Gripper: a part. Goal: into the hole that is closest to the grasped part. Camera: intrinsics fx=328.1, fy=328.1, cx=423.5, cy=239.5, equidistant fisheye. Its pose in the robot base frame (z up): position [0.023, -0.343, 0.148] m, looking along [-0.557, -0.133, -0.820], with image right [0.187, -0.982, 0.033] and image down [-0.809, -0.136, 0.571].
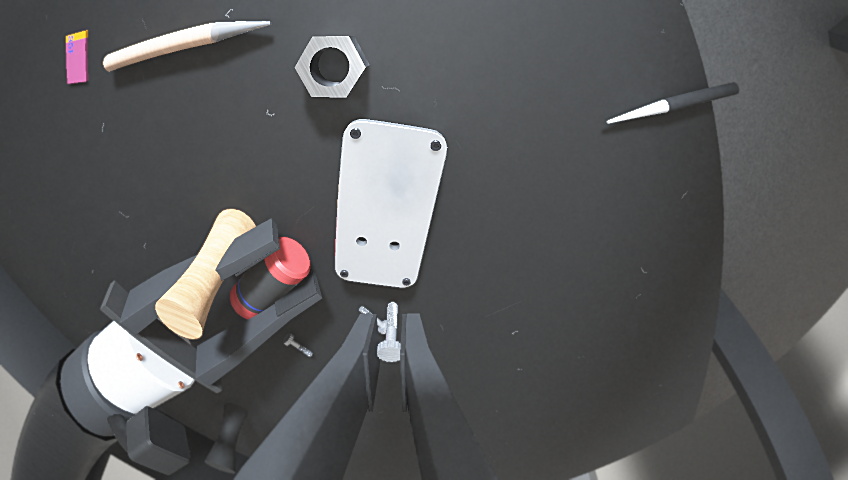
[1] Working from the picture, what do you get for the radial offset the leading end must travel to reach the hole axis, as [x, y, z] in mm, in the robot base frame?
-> [-0.2, 0.7, 0.0]
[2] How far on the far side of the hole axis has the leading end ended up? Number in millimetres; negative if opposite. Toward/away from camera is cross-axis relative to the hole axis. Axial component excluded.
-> -0.1
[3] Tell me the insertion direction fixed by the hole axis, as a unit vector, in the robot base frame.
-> [0.00, 0.00, -1.00]
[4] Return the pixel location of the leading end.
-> (392, 305)
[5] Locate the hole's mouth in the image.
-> (394, 245)
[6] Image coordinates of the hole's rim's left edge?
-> (389, 245)
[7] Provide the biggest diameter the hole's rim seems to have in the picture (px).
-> 11
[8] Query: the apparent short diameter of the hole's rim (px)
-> 9
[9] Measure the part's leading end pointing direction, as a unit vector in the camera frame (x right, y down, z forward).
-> [-0.03, -0.57, 0.82]
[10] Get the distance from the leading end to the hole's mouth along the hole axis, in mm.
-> 41.0
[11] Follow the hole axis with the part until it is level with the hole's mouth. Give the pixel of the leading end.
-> (396, 245)
